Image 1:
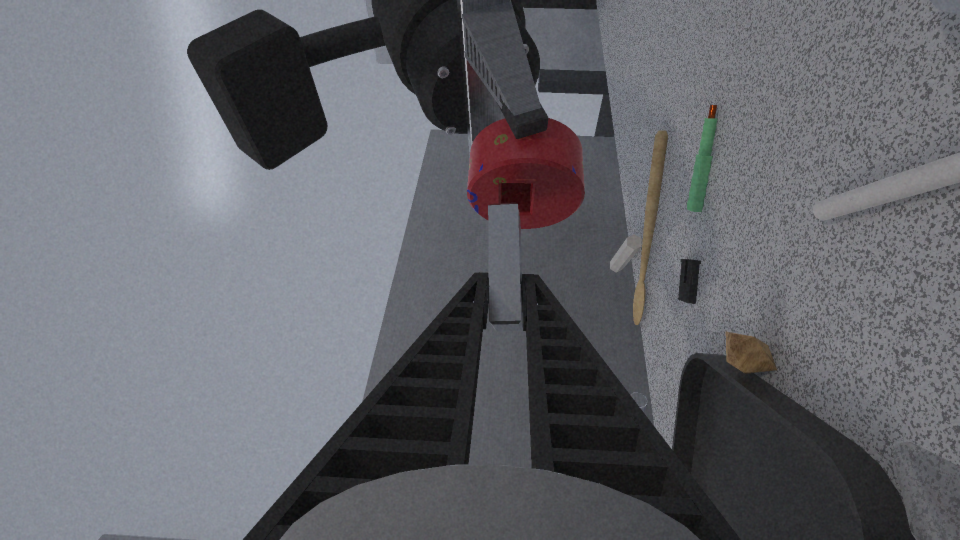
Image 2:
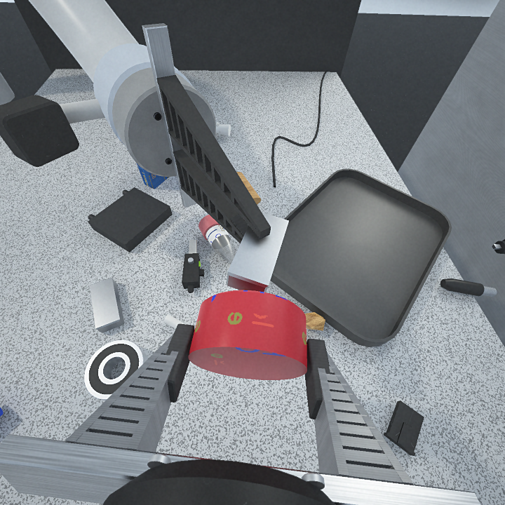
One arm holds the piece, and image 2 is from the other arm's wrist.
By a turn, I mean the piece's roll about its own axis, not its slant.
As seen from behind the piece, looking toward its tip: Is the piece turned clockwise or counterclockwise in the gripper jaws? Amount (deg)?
Counterclockwise, 5 deg
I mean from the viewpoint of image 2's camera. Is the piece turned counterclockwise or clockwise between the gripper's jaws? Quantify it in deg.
Clockwise, 5 deg
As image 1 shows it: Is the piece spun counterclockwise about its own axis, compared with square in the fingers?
Yes
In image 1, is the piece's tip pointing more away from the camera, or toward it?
Away
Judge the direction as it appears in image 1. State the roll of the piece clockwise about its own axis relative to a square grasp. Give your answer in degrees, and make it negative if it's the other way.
-5
